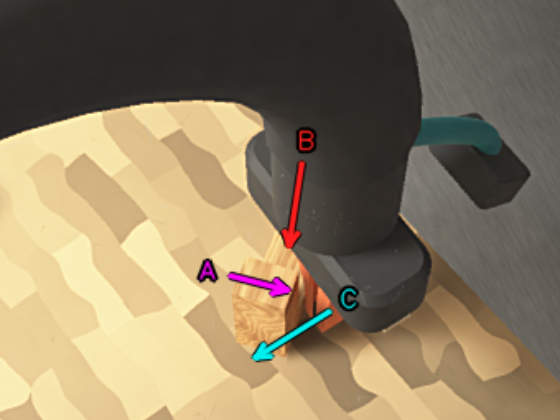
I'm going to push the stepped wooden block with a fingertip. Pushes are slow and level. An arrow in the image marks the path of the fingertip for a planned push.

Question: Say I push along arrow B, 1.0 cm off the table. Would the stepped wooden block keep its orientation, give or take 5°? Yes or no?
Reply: Yes
